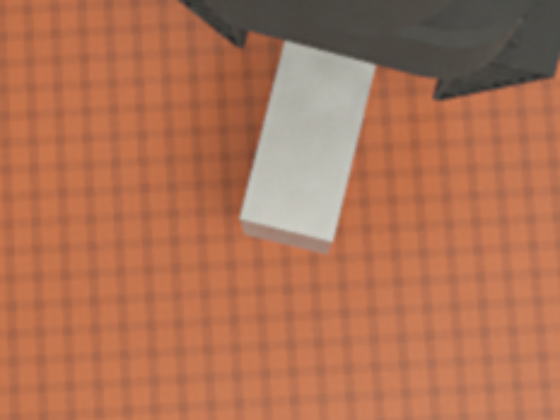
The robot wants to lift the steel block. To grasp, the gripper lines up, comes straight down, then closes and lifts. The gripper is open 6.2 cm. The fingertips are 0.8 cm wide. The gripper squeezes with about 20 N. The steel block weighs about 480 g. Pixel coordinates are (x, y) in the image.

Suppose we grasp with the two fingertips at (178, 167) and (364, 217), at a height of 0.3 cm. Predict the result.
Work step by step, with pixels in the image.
Way in: clear.
The fingers overlap it by 3.5 cm from their tips.
Width at the pads: 2.8 cm
Once gripped, the pads press on it about 5° from head-on.
Weight: about 480 g
Center of mass: (308, 147), 1.4 cm horizontally from the middle of where it's gripped
The pads can hold that.
Answer: It's held firmly, and lifts cleanly.
